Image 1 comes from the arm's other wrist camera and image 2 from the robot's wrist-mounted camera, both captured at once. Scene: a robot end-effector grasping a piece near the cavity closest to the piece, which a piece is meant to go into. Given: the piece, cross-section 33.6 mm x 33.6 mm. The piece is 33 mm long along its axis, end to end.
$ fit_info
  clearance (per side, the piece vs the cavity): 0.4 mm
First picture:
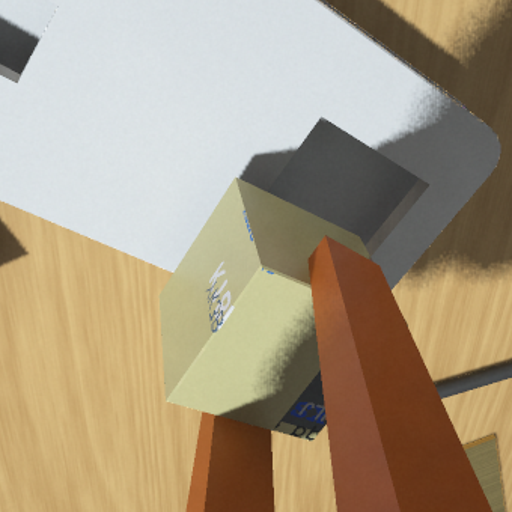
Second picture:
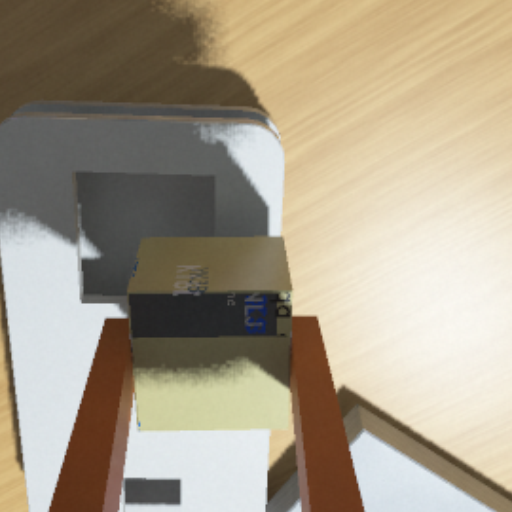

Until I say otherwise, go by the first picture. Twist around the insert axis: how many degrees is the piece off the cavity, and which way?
2.1°, counterclockwise
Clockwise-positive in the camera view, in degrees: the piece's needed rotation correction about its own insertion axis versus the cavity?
2.1°
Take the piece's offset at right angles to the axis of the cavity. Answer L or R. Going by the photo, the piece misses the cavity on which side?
L
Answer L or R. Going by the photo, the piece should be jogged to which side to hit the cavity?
R
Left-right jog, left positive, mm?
-21.1 mm
